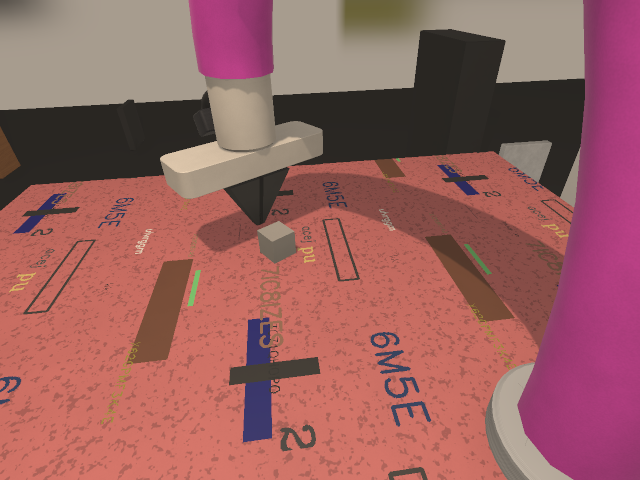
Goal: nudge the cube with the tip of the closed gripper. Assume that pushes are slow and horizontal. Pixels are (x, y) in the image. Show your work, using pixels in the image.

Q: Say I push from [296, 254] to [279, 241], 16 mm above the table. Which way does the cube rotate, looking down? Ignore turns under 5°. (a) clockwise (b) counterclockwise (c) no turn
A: Center of mass: [276, 241]
The line of the push goes through the center of mass.
That leaves almost no lever to turn it.
Answer: c
